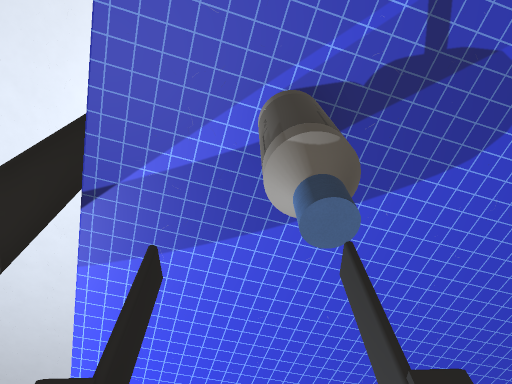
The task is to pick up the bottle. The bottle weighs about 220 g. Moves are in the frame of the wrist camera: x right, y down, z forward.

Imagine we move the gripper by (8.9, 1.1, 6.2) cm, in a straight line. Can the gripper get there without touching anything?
Yes

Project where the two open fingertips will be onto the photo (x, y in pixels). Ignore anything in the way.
(341, 258) and (463, 256)

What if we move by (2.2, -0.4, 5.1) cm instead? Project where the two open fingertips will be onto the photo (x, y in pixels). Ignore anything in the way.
(226, 234) and (356, 232)

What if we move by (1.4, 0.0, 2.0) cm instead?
(203, 252) and (359, 249)

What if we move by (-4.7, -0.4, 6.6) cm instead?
(113, 231) and (234, 229)

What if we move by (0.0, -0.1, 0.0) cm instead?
(160, 260) and (341, 256)
